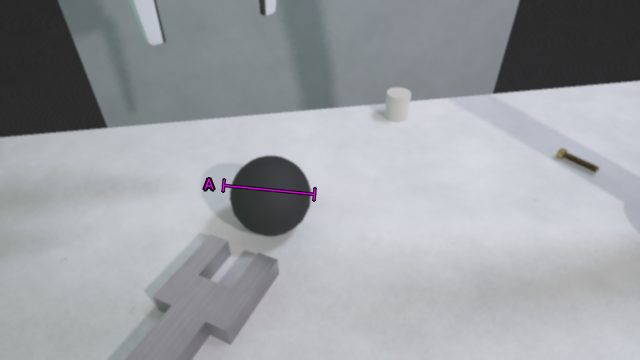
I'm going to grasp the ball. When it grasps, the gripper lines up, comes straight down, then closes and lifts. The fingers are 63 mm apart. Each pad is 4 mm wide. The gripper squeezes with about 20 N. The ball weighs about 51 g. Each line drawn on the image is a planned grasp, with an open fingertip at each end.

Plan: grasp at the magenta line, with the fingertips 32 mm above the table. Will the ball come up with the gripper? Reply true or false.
true
